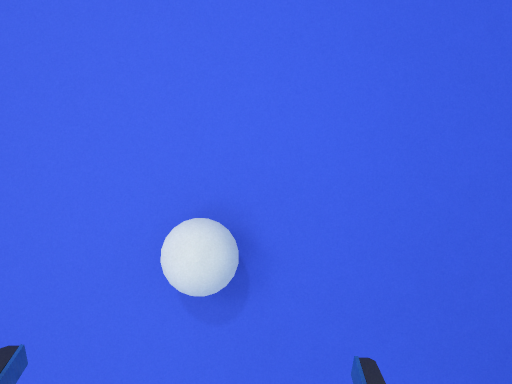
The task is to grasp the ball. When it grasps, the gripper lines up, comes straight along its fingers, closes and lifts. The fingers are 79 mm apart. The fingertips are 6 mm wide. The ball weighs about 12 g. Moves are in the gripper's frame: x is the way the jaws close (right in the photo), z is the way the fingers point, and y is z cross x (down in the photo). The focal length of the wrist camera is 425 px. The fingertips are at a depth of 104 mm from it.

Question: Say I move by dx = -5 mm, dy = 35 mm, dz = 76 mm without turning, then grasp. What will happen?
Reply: A finger catches its edge, and pushes it aside.
